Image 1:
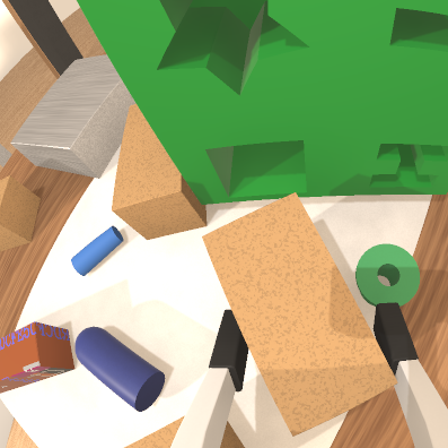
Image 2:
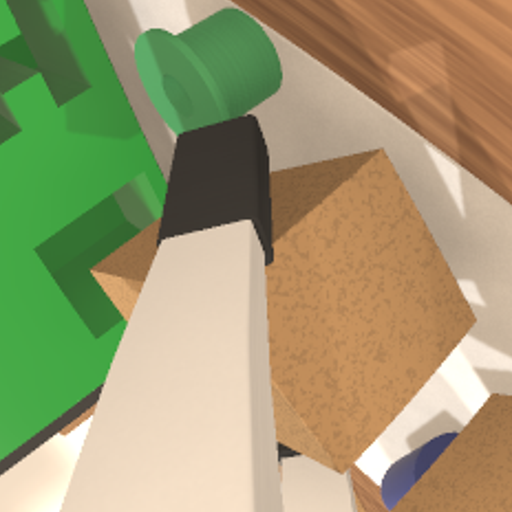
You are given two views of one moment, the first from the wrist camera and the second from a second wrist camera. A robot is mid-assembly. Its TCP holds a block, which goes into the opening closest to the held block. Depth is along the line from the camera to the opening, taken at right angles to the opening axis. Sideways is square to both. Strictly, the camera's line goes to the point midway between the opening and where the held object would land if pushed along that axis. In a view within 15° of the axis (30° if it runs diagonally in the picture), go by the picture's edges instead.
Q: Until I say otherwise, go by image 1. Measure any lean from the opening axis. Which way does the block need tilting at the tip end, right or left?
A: Right
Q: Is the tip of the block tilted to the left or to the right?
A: The tip is tilted to the left.
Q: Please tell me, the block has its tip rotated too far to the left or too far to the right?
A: Too far to the left.
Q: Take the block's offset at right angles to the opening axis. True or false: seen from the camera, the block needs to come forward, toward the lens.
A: True
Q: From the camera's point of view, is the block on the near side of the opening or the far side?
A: The far side.
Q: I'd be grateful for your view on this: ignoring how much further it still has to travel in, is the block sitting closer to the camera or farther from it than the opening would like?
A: farther
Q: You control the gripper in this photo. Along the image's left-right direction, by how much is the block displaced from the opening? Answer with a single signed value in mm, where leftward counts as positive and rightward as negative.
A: +1.0 mm
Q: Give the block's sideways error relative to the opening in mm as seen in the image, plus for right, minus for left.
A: -1.0 mm
